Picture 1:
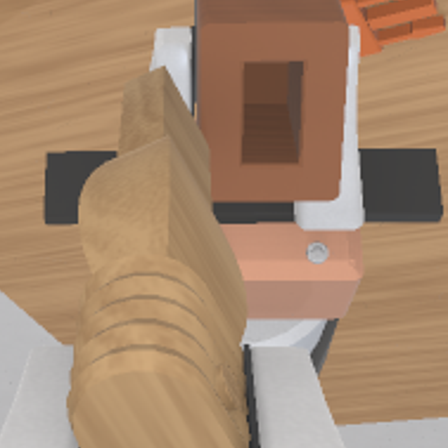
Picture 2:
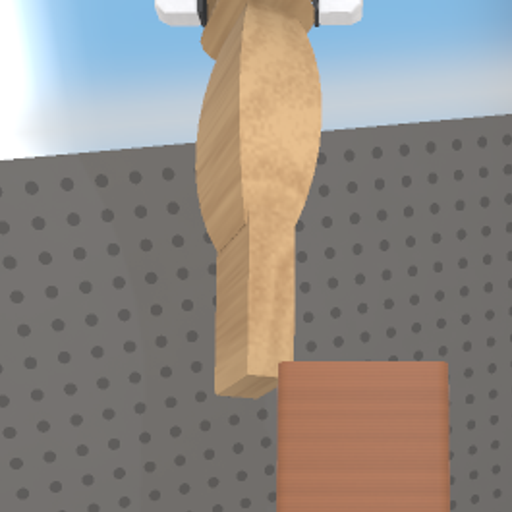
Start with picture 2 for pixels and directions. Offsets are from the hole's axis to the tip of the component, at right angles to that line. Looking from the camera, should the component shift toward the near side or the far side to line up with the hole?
Near side
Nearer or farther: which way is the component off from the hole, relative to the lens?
Farther
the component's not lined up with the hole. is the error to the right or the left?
to the left
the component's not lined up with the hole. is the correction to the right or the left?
to the right
